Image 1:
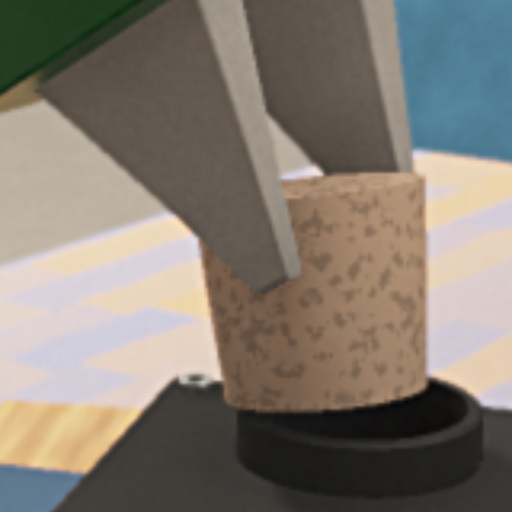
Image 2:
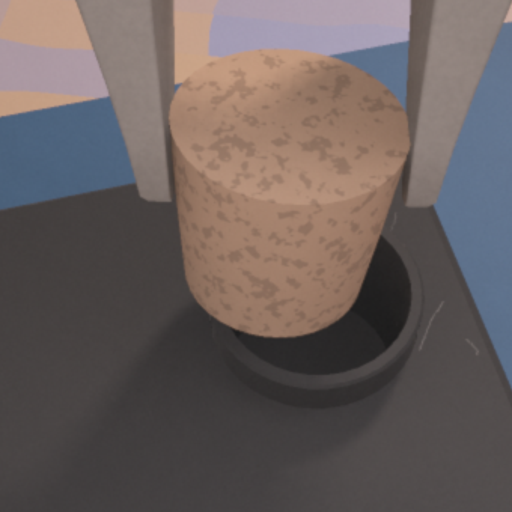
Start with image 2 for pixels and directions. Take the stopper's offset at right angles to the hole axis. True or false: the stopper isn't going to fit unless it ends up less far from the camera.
True
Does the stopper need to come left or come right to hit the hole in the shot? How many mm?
Right, 5.6 mm
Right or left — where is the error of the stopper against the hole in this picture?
Left
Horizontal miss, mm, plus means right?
-5.6 mm
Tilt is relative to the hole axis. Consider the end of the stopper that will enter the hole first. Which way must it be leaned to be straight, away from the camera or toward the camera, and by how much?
Away from the camera, 10°
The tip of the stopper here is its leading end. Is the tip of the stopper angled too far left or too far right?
Too far left
